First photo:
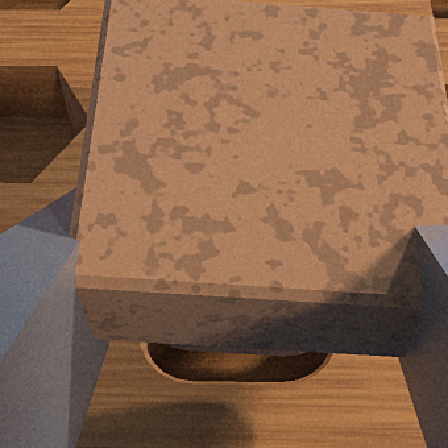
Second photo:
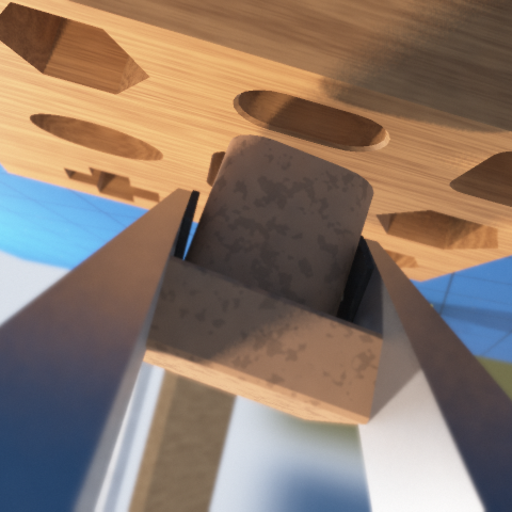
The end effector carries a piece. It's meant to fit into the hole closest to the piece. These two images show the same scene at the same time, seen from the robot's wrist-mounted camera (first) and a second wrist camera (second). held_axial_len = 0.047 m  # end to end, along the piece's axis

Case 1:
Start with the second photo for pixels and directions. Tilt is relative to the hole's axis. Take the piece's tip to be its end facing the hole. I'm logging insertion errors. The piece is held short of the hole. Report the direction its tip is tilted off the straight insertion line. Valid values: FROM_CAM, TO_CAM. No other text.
FROM_CAM

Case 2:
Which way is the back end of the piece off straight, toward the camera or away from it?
Toward the camera, by 5°.

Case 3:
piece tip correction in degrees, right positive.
-6

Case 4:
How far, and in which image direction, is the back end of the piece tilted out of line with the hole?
6° to the left

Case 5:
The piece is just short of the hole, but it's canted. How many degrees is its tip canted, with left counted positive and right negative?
-6°

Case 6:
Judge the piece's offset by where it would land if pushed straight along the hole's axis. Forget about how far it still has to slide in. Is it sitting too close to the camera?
Yes
